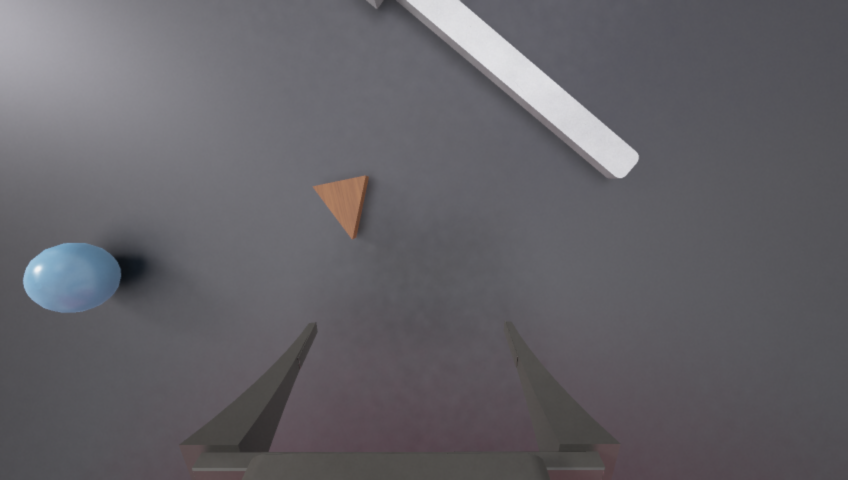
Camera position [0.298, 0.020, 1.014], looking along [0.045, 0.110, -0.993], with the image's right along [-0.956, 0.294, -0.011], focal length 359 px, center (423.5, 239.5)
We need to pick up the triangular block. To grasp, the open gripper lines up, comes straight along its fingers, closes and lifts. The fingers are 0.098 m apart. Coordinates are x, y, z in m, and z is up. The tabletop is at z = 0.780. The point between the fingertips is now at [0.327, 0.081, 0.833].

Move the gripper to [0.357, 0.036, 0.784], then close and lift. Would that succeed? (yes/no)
no

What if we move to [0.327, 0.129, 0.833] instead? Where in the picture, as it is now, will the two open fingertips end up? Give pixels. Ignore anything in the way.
[346, 409] and [528, 408]

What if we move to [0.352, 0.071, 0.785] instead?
[298, 297] and [447, 296]

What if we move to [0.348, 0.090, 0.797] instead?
[308, 329] and [463, 328]

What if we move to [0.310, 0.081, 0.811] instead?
[356, 305] and [524, 303]
